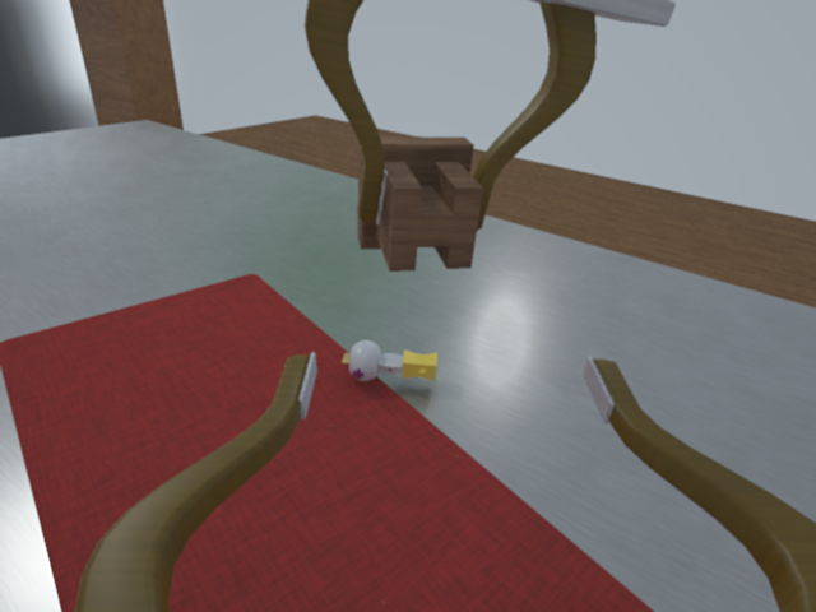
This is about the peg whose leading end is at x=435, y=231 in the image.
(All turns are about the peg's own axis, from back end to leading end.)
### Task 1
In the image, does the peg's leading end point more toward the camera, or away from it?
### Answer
toward
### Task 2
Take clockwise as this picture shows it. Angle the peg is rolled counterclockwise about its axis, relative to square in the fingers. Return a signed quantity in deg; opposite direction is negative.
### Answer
6.8
